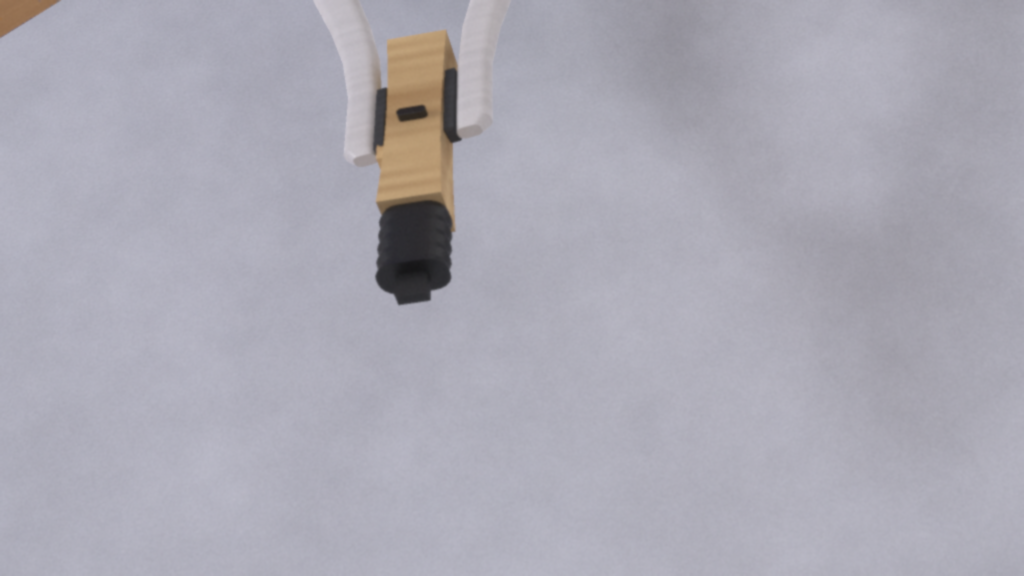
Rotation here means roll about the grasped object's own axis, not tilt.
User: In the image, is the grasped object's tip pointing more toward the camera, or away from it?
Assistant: Toward
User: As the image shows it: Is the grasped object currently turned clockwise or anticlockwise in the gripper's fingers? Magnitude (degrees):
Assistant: Clockwise, 8 degrees
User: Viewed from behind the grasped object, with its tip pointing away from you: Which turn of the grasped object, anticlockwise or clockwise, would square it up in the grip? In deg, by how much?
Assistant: Clockwise, 8 degrees
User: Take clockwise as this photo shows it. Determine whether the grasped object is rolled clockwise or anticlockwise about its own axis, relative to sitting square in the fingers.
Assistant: Clockwise
